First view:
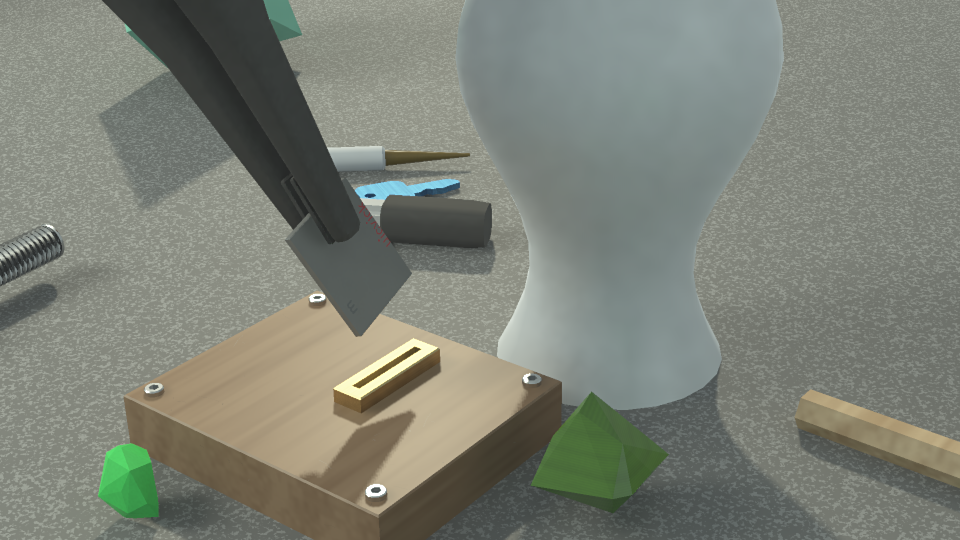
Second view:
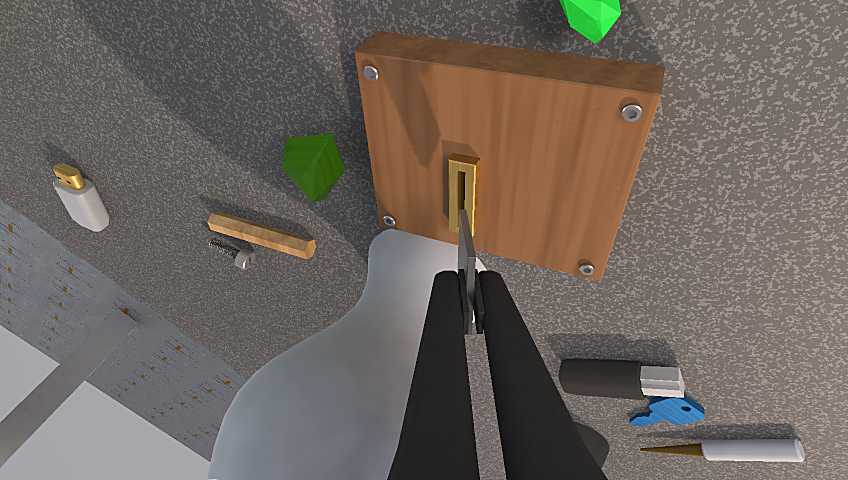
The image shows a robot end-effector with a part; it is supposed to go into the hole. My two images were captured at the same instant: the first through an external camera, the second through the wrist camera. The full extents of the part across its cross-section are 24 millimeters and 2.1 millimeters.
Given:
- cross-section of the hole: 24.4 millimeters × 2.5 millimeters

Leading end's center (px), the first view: [384, 305]
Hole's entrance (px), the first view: [387, 366]
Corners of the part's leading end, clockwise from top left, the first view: [407, 274], [412, 273], [361, 337], [356, 337]
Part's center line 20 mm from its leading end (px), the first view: [342, 245]
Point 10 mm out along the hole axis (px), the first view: [386, 332]
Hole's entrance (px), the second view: [461, 201]
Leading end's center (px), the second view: [461, 244]
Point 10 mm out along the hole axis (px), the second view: [450, 220]
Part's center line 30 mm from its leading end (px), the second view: [469, 293]
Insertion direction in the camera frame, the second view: [0.37, -0.67, 0.65]
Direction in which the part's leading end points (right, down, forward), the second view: [0.00, -0.43, 0.90]
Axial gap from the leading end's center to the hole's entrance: 13.9 mm
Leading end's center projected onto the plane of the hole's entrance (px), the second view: [474, 216]
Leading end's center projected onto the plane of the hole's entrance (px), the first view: [387, 352]
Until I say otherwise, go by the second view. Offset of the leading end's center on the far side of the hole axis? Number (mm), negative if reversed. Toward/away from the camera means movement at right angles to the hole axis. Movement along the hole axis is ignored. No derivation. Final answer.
3.6
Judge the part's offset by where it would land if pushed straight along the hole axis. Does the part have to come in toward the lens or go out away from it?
in
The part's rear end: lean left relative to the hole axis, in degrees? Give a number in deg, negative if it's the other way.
-14
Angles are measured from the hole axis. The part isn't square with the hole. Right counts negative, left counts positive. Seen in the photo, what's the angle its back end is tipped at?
-14°
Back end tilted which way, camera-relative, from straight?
Toward the camera.
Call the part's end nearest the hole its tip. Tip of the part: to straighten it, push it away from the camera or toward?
Toward
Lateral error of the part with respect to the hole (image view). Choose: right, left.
Right
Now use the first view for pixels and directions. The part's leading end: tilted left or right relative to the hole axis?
Right
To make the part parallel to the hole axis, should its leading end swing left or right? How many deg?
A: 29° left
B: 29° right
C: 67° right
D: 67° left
A
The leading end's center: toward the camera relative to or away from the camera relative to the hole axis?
Away
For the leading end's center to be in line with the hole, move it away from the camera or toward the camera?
Toward
